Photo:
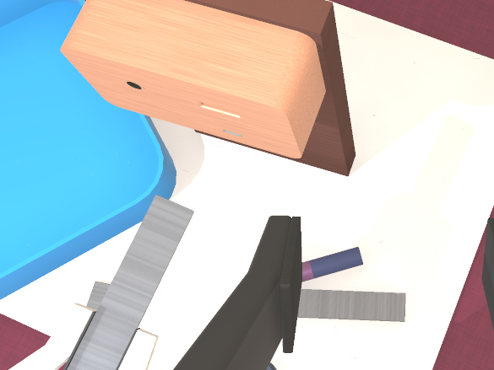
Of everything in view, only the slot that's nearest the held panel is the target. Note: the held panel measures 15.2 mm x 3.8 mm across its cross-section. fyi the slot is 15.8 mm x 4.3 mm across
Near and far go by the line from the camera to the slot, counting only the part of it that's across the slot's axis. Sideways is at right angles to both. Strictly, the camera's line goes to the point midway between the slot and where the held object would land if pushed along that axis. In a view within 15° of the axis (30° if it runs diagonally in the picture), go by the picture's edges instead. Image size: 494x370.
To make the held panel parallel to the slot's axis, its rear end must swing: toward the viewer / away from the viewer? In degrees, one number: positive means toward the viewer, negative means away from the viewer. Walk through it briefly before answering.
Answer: If it were straight, the held panel would be seen about 80° from end-on
It's seen about 85° from end-on
Its rear end leans 85 - 80 = 5° away from the viewer, so its tip points toward the viewer
Answer: 5
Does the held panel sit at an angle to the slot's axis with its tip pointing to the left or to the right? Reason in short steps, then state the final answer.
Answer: Tip at (175, 203)
50 mm back along its center line: (111, 330)
If it were straight, that would be at (119, 334)
The difference has a component of 8.0 px to the left
At about 2.91 px/mm, that's 8.0 / 2.91 = 2.7 mm
Its rear end leans asin(2.7 / 50) = 3° that way, so its tip points to the right
Answer: right
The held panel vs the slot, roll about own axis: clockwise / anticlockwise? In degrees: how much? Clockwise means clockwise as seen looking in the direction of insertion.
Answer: 15° clockwise
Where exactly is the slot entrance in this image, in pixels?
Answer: (218, 109)
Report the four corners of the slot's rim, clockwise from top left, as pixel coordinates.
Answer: (198, 102), (236, 113), (238, 117), (201, 106)
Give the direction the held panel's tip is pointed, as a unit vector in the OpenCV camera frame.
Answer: [0.37, -0.88, 0.28]
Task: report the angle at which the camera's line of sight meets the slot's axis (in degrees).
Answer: 73
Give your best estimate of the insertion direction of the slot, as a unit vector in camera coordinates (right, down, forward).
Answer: [0.29, -0.89, 0.35]
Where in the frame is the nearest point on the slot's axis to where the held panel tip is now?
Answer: (178, 203)
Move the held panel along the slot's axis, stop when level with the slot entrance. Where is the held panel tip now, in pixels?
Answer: (215, 109)
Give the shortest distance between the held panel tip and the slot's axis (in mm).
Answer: 1.8
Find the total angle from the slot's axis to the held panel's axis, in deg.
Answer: 6
